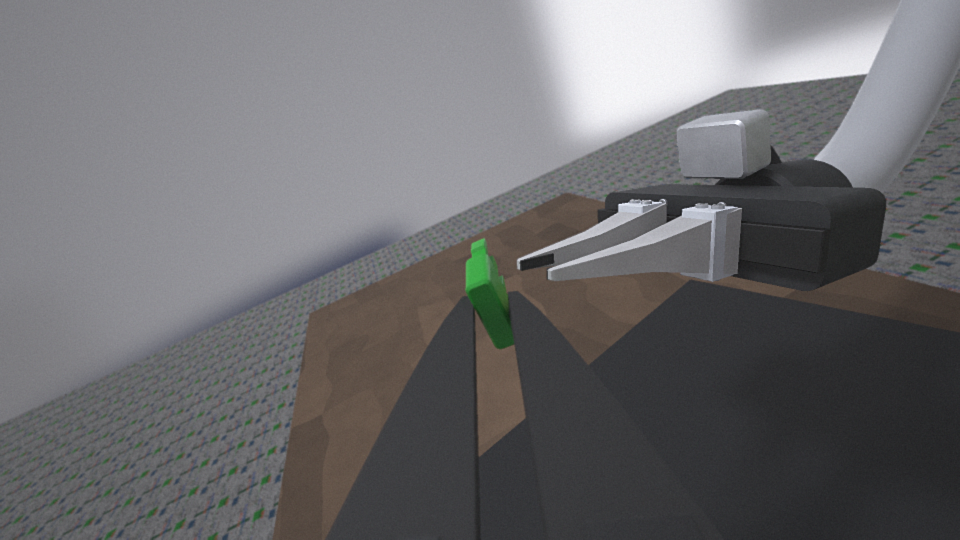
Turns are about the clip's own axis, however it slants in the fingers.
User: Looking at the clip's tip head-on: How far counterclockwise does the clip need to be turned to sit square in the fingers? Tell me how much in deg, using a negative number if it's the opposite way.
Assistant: 18
